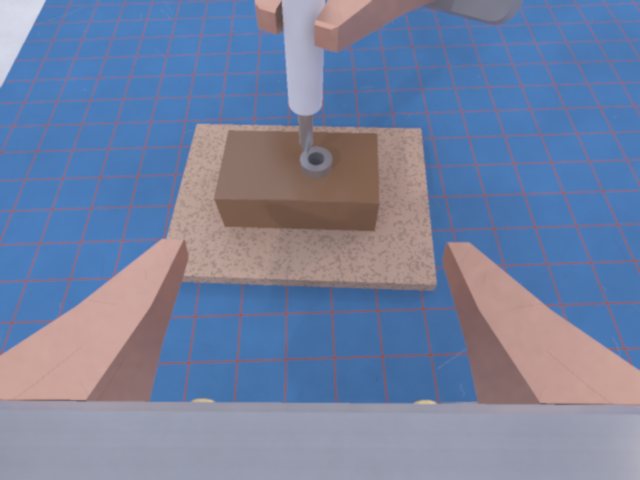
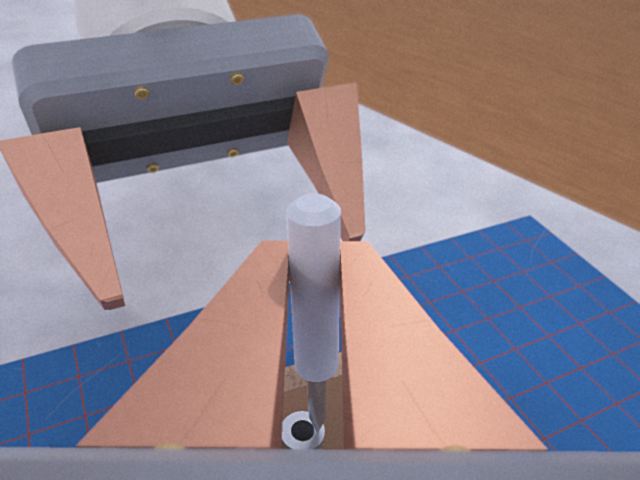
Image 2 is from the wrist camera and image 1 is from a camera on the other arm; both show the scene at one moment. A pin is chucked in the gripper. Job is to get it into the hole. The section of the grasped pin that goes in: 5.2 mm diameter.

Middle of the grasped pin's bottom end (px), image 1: (306, 154)
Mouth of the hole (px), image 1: (316, 158)
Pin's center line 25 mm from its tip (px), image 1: (305, 110)
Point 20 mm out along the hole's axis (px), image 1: (314, 121)
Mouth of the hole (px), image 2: (302, 430)
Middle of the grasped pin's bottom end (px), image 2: (317, 431)
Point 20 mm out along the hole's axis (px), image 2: (305, 389)
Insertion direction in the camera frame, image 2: [-0.05, 0.77, 0.63]
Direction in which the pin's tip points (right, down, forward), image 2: [0.01, 0.81, 0.59]
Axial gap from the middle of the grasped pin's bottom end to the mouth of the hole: 0.2 mm
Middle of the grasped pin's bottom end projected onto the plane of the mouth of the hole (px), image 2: (317, 431)
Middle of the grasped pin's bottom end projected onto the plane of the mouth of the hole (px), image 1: (306, 154)

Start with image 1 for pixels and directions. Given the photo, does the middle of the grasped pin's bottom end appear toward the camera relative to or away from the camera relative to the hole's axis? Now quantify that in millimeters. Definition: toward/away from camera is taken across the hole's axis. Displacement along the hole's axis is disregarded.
2.3 mm away

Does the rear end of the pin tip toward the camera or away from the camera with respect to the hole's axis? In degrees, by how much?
5° toward

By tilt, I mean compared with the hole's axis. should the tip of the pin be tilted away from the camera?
no

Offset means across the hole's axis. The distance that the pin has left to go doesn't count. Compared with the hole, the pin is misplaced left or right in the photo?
Left

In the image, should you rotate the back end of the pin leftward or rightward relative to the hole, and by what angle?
Leftward, 2°

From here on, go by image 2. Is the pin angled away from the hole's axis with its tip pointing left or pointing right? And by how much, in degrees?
4° right

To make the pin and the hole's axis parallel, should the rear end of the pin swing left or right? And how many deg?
4° right
